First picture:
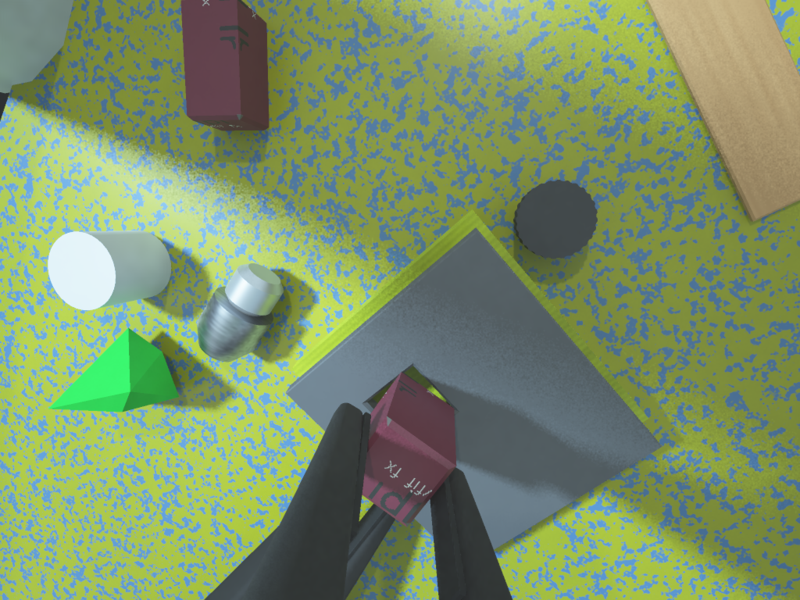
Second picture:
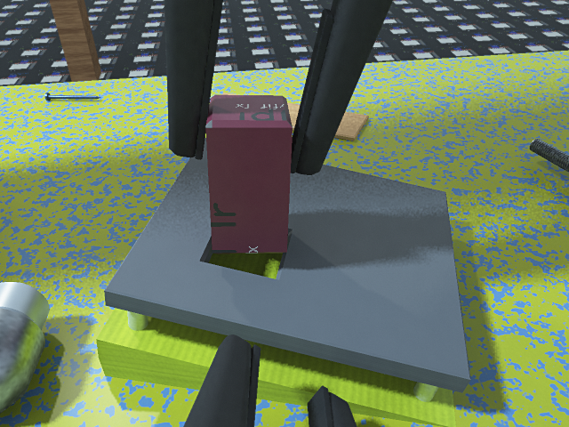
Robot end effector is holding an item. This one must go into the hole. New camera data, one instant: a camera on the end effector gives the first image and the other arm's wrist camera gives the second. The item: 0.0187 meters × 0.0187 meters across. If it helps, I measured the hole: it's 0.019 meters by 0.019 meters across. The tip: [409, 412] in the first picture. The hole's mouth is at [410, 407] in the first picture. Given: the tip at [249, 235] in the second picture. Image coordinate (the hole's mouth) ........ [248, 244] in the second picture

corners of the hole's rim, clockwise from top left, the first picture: [366, 403], [413, 367], [455, 411], [408, 445]
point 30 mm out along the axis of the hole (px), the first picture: [403, 472]
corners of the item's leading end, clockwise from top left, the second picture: [220, 219], [278, 218], [281, 253], [217, 253]
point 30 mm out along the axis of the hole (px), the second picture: [262, 149]
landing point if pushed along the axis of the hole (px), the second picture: [248, 244]
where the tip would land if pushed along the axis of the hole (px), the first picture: [410, 407]
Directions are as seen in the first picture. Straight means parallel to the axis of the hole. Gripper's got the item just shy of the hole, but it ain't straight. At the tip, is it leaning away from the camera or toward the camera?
Away
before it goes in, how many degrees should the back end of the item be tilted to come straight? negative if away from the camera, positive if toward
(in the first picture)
-9°
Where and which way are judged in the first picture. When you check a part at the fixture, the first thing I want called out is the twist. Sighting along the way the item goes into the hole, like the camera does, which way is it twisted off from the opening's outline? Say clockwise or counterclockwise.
counterclockwise
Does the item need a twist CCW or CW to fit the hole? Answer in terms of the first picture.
It needs a 14° twist CW.
